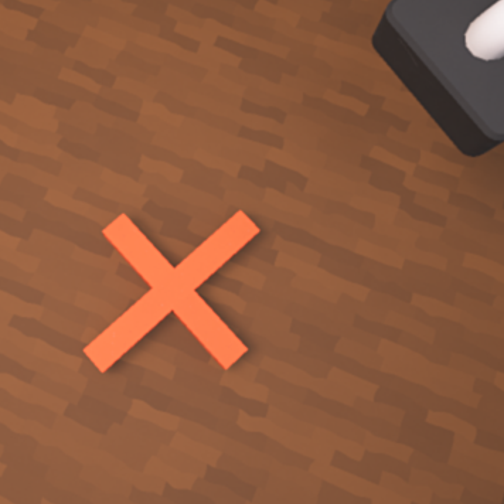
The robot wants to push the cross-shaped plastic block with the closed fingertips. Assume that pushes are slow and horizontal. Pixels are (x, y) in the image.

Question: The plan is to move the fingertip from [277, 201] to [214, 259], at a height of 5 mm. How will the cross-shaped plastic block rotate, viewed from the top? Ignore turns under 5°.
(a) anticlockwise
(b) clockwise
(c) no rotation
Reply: c
